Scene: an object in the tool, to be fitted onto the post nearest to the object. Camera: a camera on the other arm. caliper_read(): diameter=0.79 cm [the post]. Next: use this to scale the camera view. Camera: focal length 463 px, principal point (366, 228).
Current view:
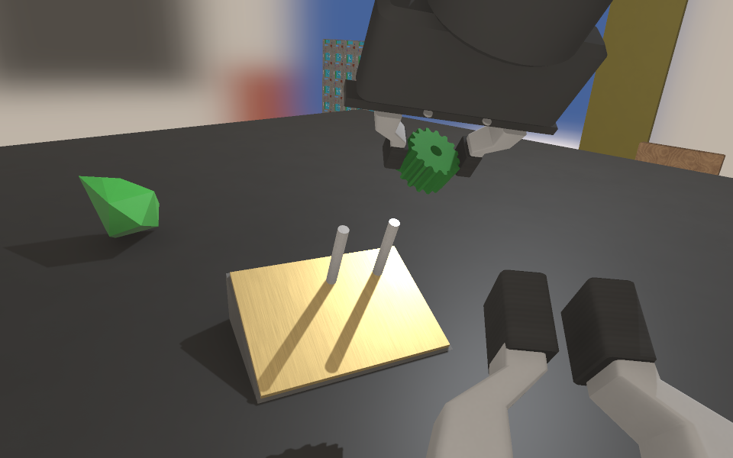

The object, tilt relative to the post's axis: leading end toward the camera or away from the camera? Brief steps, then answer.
Leading end at (419, 170)
20 mm back along its center line: (435, 151)
If it were straight, that would be at (428, 144)
The difference has a component of 2.1 px toward the camera
At about 0.85 px/mm, that's 2.1 / 0.85 = 2.5 mm
Its back end leans asin(2.5 / 20) = 7° that way, so its leading end points away from the camera
Answer: away
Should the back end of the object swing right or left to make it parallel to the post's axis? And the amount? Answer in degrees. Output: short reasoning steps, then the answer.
Leading end at (419, 170)
20 mm back along its center line: (435, 151)
If it were straight, that would be at (428, 144)
The difference has a component of 9.0 px right
At about 1.63 px/mm, that's 9.0 / 1.63 = 5.5 mm
Its back end leans asin(5.5 / 20) = 16° that way, so its leading end points left
Answer: left, 16°
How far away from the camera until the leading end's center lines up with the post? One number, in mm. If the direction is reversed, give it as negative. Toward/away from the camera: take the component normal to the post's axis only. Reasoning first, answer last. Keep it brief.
Leading end at (419, 170), post at (394, 222)
Gap along the axis ≈ 46.4 mm
Pushed straight on, it lands at (401, 222)
Its miss has a component of 2.4 px away from the camera
Scale that way ≈ 0.92 px/mm
Offset = 2.4 / 0.92 = 2.6 mm
Answer: -2.6
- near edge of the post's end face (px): (393, 225)
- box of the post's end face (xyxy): [389, 218, 399, 226]
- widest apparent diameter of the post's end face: 11 px
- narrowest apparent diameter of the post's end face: 7 px
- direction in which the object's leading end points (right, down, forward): [-0.42, 0.50, 0.75]
